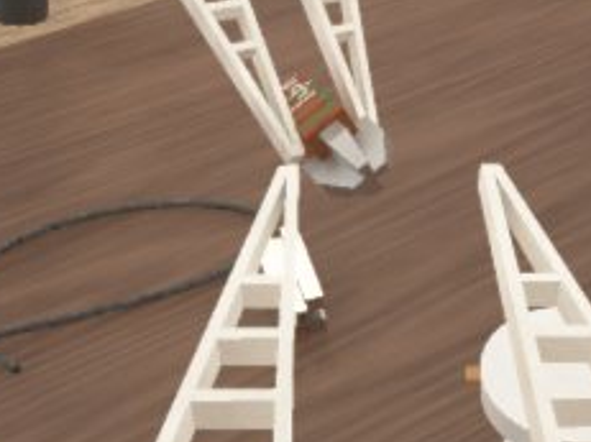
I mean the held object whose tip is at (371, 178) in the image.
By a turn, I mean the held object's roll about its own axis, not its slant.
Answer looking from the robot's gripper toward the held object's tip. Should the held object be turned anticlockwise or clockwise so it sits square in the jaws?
anticlockwise

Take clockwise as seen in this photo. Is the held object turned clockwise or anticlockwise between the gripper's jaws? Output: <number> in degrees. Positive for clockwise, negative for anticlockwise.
-31.0
